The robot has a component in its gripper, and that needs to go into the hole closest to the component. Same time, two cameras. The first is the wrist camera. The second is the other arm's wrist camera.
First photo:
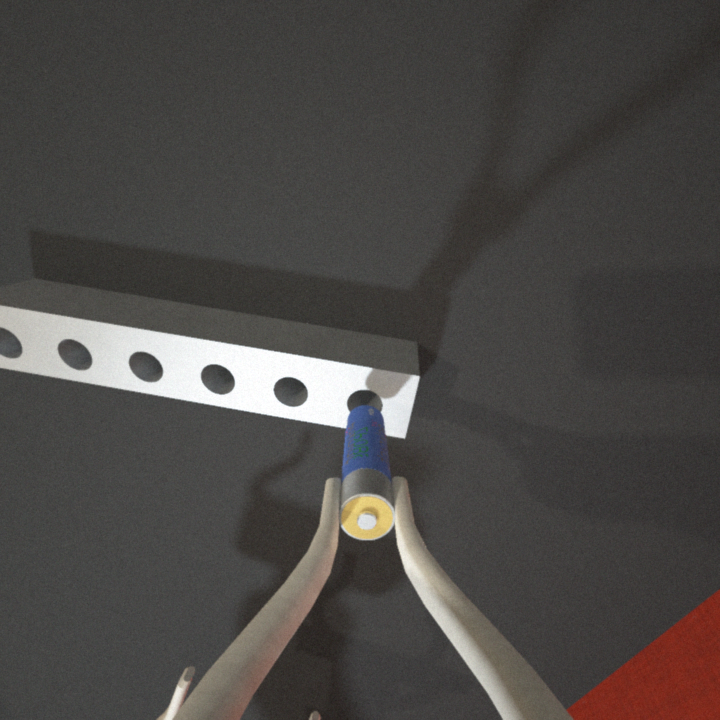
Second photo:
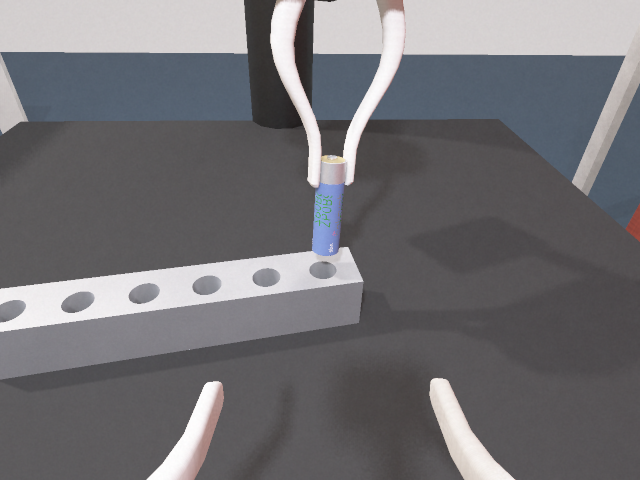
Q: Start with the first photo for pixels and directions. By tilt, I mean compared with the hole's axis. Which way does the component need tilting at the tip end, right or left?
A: Right

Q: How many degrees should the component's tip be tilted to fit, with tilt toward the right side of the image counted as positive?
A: 5°

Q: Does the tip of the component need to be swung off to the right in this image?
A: Yes.

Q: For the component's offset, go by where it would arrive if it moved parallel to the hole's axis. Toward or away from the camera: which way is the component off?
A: Toward the camera

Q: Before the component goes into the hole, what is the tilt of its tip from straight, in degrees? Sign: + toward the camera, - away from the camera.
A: -10°

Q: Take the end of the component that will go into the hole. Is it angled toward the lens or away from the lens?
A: Away from the lens

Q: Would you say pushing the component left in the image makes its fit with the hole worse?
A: No
